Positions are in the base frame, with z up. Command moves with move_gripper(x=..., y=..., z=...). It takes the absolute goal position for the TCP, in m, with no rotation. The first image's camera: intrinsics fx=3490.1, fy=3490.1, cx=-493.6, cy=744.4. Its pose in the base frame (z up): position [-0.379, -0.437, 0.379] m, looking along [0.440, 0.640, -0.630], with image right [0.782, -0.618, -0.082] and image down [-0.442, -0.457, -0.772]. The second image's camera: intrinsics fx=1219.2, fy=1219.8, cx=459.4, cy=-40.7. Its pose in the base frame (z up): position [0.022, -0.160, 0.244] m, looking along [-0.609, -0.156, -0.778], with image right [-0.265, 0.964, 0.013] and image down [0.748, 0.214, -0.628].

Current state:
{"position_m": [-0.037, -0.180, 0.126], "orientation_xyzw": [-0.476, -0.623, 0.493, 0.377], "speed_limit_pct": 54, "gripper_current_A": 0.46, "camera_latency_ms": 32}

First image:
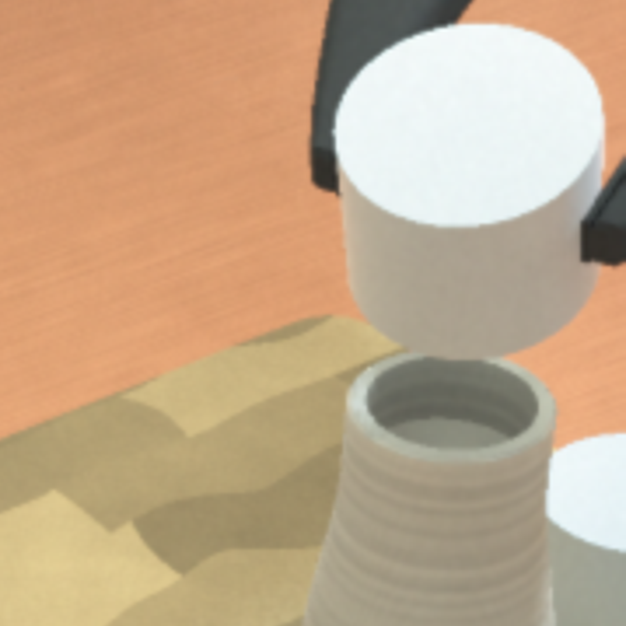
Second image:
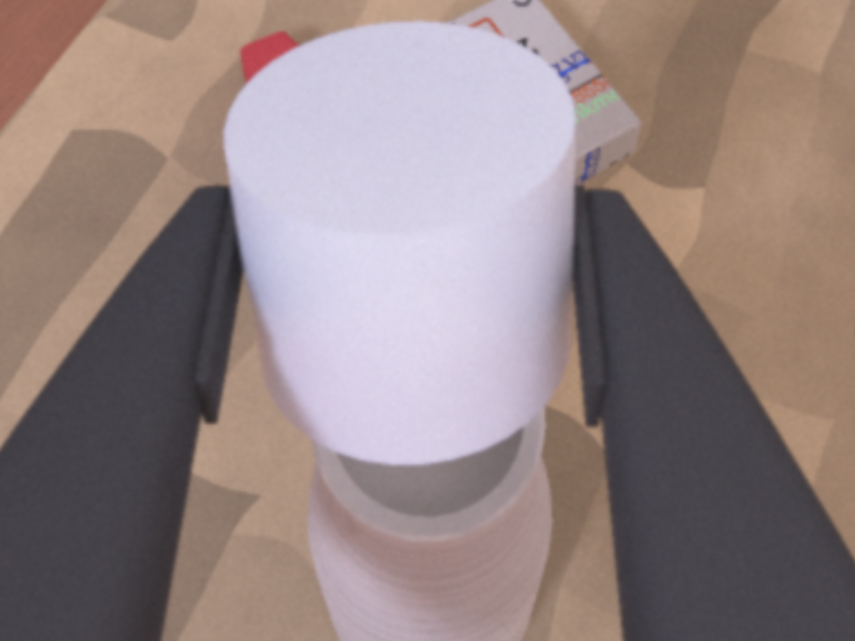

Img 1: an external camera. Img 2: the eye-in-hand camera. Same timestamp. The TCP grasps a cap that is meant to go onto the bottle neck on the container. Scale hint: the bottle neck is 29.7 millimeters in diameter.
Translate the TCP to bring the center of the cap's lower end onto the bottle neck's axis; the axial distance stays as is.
move_gripper(x=-0.037, y=-0.179, z=0.126)
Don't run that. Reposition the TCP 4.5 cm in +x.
move_gripper(x=0.008, y=-0.180, z=0.126)
